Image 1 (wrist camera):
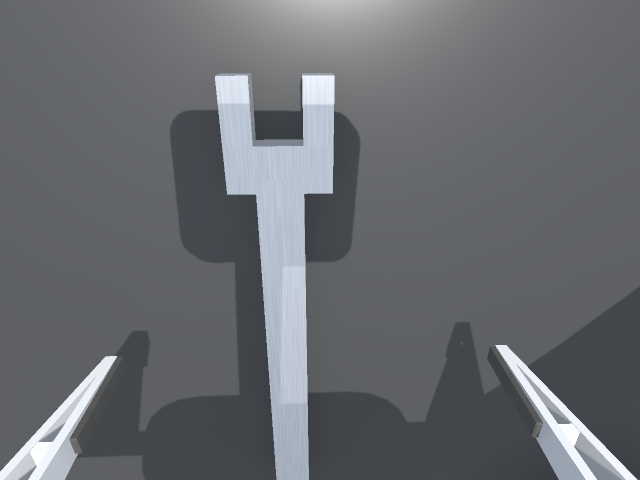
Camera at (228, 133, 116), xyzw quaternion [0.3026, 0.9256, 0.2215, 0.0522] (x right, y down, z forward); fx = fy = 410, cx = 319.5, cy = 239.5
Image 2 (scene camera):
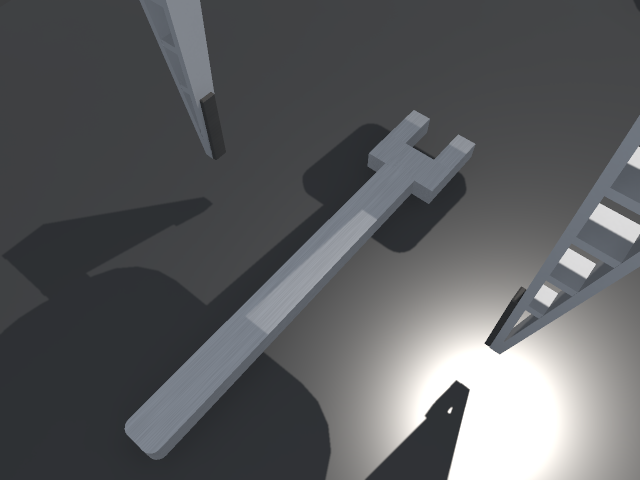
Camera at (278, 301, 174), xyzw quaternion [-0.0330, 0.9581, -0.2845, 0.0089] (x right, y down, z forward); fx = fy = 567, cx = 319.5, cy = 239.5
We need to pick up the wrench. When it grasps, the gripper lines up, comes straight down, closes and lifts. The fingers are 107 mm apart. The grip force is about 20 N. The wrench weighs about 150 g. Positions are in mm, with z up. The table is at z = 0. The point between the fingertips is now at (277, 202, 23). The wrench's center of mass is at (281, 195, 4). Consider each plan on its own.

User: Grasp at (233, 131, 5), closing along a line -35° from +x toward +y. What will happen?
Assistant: The fingers miss it, and close on air.

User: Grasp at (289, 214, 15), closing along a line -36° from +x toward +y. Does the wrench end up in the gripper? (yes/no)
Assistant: no

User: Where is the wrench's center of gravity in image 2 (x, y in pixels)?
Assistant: (329, 249)

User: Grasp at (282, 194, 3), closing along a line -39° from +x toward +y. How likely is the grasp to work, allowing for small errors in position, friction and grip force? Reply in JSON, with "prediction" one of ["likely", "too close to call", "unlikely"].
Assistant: {"prediction": "likely"}

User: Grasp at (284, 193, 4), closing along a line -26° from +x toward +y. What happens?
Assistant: It's held firmly, and lifts cleanly.

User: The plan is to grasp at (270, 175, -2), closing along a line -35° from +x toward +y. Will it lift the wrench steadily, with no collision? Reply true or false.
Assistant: false
